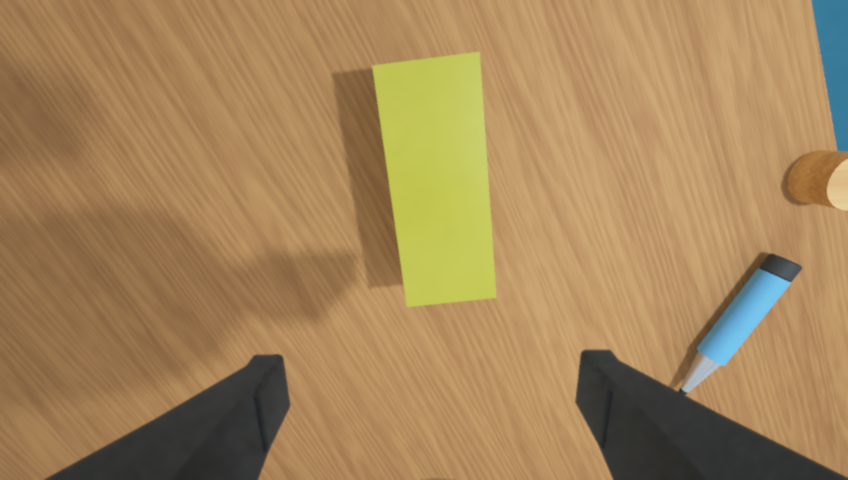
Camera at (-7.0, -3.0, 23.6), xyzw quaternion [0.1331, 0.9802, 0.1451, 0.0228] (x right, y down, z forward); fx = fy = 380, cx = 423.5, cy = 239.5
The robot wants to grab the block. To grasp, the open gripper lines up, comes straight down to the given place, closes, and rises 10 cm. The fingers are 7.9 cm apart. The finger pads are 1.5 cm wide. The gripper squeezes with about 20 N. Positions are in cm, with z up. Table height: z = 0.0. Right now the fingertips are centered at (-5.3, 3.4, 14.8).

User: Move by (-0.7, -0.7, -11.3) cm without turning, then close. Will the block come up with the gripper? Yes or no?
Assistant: Yes

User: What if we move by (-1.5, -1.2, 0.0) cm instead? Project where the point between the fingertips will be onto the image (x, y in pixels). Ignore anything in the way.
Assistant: (474, 327)

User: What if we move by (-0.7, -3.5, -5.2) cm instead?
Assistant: (422, 210)

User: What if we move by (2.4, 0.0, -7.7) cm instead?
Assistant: (379, 285)
